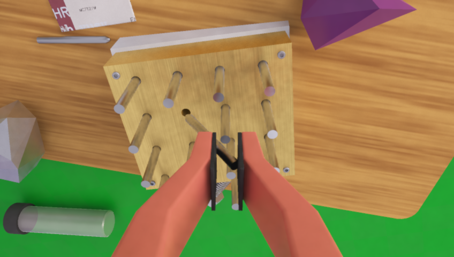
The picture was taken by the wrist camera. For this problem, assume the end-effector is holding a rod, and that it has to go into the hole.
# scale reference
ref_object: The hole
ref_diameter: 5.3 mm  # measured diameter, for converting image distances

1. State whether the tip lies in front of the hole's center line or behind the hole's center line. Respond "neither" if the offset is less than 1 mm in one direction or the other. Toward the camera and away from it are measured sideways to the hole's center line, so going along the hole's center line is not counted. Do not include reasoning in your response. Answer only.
In front
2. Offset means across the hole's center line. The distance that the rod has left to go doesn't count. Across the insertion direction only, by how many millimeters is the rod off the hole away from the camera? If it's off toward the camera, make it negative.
-3.3 mm
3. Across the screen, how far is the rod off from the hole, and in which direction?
0.9 mm to the right
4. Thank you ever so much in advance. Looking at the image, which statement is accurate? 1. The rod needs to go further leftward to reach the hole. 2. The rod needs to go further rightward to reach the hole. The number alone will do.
1
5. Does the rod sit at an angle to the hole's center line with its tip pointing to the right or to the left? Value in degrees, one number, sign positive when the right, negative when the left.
-30
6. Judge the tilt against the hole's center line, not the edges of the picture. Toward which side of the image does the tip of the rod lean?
Left
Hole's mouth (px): x=185, y=112
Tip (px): x=186, y=115
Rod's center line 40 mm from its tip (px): x=224, y=154
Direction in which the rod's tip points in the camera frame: [-0.52, -0.47, 0.72]
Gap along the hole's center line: 8.8 mm
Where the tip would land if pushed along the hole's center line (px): x=188, y=108
